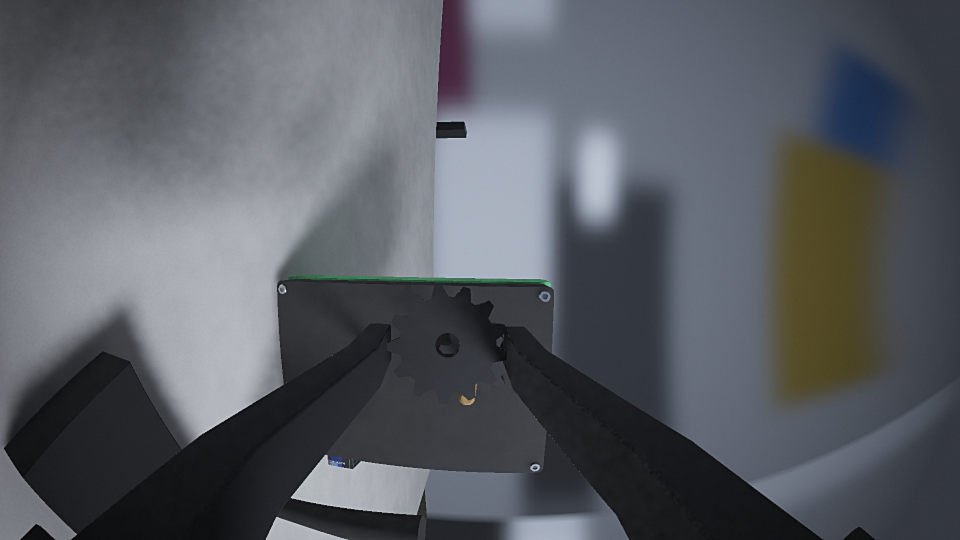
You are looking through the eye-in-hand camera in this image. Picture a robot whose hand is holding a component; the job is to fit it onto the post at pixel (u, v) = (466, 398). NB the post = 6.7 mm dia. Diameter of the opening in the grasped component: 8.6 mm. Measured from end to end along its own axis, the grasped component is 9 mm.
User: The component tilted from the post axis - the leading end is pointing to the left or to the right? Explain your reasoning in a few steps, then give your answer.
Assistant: Leading end at [447, 342]
10 mm back along its center line: [447, 345]
If it were straight, that would be at [443, 349]
The difference has a component of 2.6 px to the right
At about 2.94 px/mm, that's 2.6 / 2.94 = 0.9 mm
Its tail end leans asin(0.9 / 10) = 5° that way, so its leading end points to the left
Answer: Left
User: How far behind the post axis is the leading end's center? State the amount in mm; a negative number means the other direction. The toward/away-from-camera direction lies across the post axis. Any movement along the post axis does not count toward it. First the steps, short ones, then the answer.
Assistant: Leading end at [447, 342], post at [466, 398]
Gap along the axis ≈ 11.3 mm
Pushed straight on, it lands at [451, 336]
Its miss has a component of 54.7 px toward the viewer
Scale that way ≈ 2.32 px/mm
Offset = 54.7 / 2.32 = 23.6 mm
Answer: -23.6
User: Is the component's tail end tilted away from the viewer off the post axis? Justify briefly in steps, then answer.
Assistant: If it were straight, the component would be seen about 15° from end-on
It's seen about 6° from end-on
Its tail end leans 15 - 6 = 9° toward the viewer, so its leading end points away from the viewer
Answer: No
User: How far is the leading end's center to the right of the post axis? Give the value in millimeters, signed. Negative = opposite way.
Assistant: -14.0
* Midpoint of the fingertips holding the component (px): [447, 343]
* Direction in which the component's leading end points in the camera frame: [-0.09, 0.09, 0.99]
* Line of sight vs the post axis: 23°
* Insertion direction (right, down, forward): [0.04, -0.03, 1.00]
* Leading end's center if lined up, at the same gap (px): [464, 409]
